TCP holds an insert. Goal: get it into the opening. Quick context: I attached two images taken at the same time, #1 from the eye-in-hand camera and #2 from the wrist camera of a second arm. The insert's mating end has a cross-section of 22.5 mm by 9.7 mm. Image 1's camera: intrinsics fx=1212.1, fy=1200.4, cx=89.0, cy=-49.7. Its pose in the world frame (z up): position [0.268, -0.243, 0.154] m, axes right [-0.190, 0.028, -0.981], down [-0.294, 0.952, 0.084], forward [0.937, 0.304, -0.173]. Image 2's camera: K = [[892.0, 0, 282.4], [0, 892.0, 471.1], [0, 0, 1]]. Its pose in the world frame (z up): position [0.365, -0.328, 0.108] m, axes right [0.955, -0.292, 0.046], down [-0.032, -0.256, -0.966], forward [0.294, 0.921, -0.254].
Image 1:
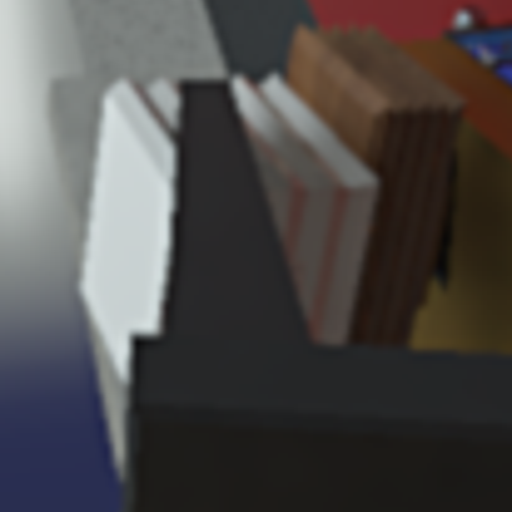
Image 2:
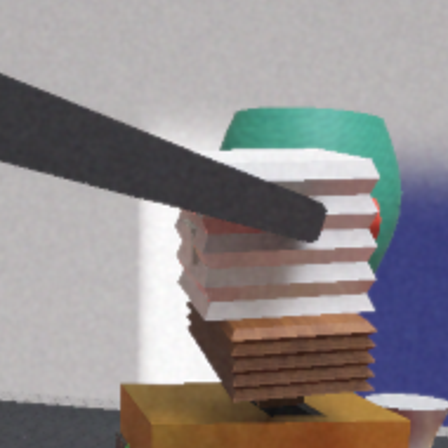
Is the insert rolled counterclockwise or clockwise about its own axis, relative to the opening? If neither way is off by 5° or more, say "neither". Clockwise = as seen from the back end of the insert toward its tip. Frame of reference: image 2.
neither

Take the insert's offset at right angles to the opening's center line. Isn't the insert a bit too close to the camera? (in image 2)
No

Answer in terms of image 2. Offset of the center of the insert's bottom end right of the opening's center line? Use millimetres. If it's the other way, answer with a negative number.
-2.8

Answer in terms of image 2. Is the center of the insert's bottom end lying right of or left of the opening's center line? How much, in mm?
Left, 2.8 mm

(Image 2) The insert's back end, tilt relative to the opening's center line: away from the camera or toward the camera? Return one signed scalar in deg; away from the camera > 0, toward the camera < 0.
-8

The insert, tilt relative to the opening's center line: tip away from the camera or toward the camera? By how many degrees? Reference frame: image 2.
Away, 8°
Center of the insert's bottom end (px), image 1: (423, 229)
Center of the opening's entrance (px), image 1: (434, 204)
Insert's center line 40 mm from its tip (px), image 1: (180, 244)
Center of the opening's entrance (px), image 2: (281, 404)
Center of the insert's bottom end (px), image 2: (269, 390)
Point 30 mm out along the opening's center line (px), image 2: (288, 263)
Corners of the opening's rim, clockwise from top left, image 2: (245, 395), (288, 395), (320, 415), (274, 415)
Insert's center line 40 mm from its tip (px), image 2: (267, 200)
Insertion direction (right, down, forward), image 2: [-0.05, 0.97, 0.25]
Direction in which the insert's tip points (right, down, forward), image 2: [0.00, 0.92, 0.39]
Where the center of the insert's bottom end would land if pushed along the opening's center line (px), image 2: (268, 402)
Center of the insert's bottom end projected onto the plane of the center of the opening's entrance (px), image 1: (439, 227)

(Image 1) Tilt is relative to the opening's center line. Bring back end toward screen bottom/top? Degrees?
Toward screen bottom, 3°

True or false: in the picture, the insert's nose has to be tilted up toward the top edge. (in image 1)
True
